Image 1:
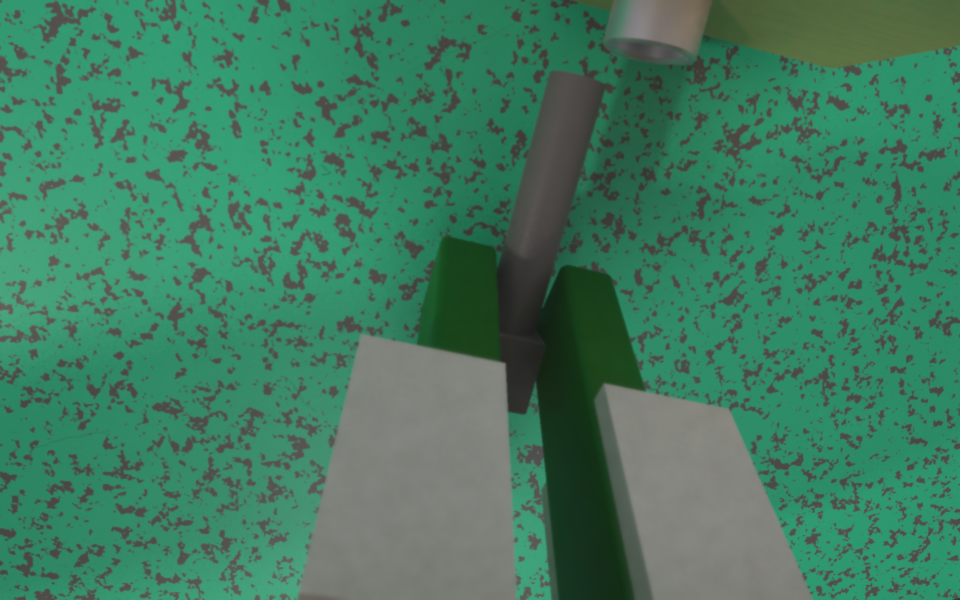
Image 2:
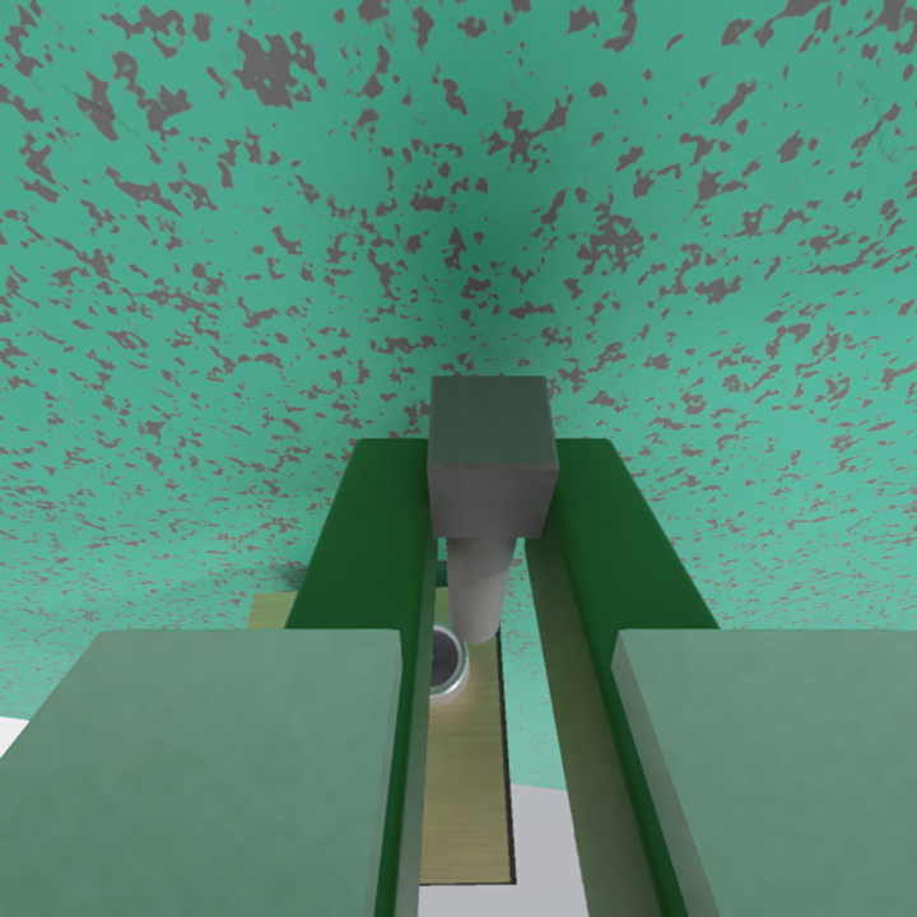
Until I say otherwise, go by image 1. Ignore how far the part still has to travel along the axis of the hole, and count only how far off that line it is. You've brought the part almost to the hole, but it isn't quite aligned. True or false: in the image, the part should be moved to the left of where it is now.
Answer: False
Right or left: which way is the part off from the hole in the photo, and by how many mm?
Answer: Left, 11.8 mm
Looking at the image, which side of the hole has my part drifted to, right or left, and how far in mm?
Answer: Left, 11.8 mm
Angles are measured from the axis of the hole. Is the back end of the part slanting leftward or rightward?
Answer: It slants leftward.
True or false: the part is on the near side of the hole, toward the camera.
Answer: False
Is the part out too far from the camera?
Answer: Yes
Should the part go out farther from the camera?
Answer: No
